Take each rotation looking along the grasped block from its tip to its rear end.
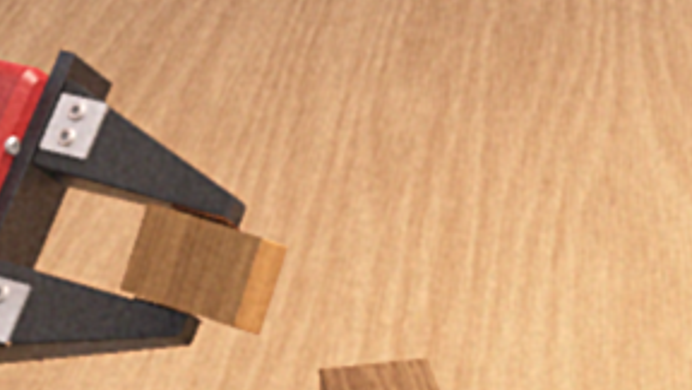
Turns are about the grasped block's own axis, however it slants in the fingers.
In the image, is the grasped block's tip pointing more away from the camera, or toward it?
toward

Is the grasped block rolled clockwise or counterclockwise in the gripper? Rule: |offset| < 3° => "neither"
counterclockwise

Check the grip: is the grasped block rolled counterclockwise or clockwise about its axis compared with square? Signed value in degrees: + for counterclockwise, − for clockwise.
+11
